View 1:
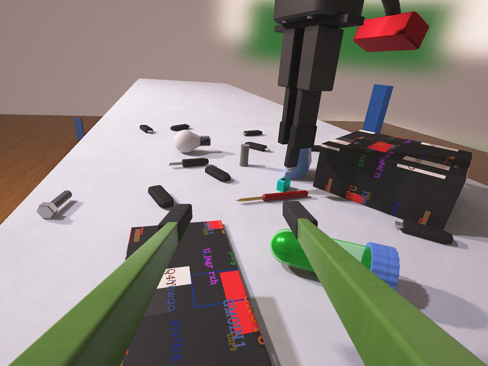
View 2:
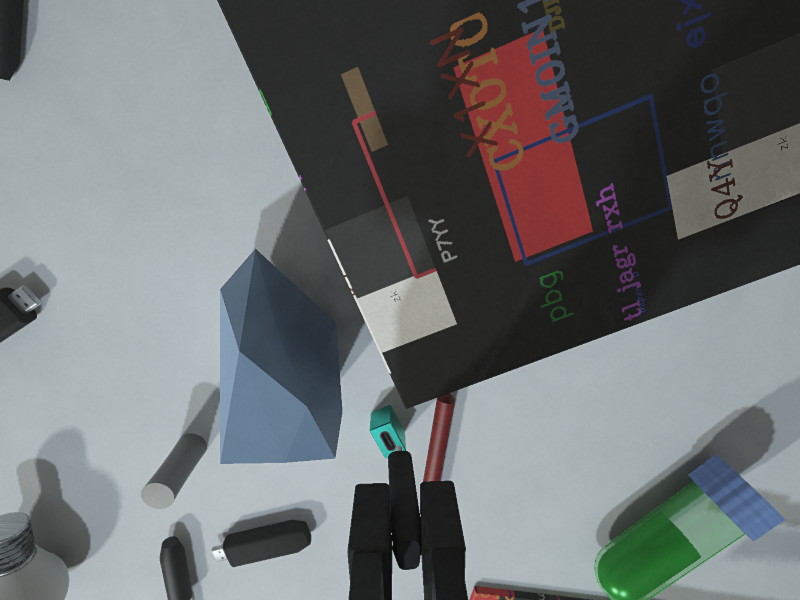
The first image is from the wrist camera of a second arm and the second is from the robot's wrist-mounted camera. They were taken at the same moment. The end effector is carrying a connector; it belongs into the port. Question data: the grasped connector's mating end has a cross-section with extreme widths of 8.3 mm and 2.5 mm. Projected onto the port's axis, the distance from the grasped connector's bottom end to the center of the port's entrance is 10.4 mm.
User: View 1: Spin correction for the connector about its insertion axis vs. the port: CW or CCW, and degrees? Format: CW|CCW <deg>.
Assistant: CCW 23.1
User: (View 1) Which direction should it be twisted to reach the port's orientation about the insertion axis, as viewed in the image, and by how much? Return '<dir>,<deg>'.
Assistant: counterclockwise,23.1
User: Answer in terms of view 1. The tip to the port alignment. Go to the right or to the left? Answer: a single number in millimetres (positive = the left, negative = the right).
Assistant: 3.8
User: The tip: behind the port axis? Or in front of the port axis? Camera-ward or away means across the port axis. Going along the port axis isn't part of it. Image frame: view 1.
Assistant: In front
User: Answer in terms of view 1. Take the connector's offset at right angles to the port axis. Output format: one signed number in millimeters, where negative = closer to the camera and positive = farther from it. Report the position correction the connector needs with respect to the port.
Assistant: 2.2
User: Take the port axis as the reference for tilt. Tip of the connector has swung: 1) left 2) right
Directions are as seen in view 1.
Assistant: 1
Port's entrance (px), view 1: (284, 179)
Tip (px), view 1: (289, 171)
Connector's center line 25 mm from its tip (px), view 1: (293, 150)
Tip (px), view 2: (398, 454)
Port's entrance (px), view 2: (388, 441)
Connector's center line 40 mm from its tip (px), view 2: (407, 543)
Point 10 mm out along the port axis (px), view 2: (387, 457)
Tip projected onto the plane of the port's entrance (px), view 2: (398, 437)
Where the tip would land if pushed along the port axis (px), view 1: (287, 180)
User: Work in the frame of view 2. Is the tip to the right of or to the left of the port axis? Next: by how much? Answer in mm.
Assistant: Right, 4.1 mm
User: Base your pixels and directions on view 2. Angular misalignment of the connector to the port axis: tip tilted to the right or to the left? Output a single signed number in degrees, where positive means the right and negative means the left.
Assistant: -2.2
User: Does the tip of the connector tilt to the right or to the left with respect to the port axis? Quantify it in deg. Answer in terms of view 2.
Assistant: Left, 2.2°
